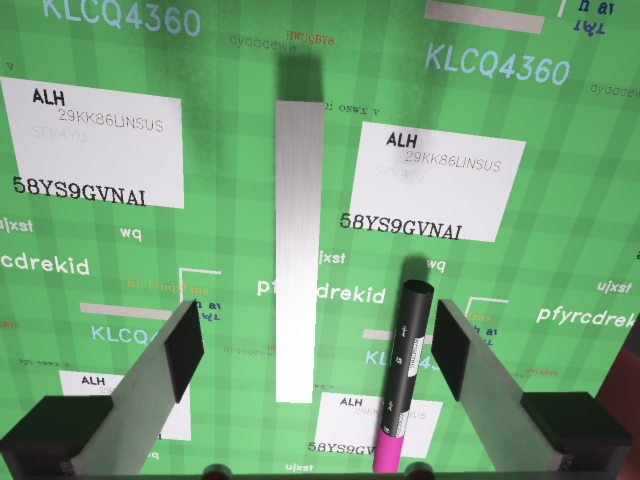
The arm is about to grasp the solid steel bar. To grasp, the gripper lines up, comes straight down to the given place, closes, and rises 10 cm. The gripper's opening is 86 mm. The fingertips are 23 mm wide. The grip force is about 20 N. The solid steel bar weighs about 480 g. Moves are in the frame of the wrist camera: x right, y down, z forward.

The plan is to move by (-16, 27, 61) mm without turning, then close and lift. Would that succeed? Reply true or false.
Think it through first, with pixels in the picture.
Open fingertips: (213, 346) and (367, 345)
Their height above the table: 11 mm
Way in: clear.
The fingers overlap it by 9 mm from their tips.
Width at the pads: 20 mm
Once gripped, the pads press on it head-on.
Weight: about 480 g
Center of mass: (297, 269), 47 mm horizontally from the middle of where it's gripped
The pads can hold that.
Answer: true
